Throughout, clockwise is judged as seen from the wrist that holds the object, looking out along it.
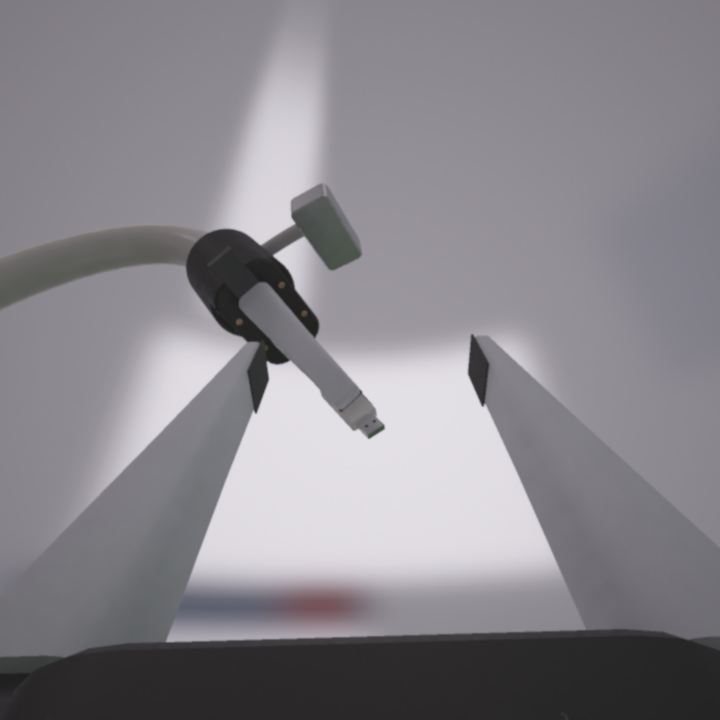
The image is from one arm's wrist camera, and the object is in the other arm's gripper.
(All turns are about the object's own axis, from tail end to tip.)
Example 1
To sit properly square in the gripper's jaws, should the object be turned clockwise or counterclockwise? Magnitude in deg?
Clockwise, 19°

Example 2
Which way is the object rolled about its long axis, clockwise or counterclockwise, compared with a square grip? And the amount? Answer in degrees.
Counterclockwise, 19°
